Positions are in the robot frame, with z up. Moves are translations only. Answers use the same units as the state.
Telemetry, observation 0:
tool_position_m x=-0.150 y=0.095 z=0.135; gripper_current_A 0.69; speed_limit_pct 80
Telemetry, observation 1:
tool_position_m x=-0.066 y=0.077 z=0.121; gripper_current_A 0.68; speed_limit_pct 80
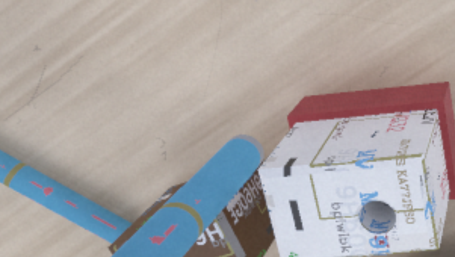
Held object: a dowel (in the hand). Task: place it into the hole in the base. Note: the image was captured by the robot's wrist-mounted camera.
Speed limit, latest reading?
80%
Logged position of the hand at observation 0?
x=-0.150 y=0.095 z=0.135
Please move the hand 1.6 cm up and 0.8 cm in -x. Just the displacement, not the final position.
x=-0.008 y=0.000 z=0.016
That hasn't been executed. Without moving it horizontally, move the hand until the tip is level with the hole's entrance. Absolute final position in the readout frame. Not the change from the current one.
x=-0.066 y=0.077 z=0.111
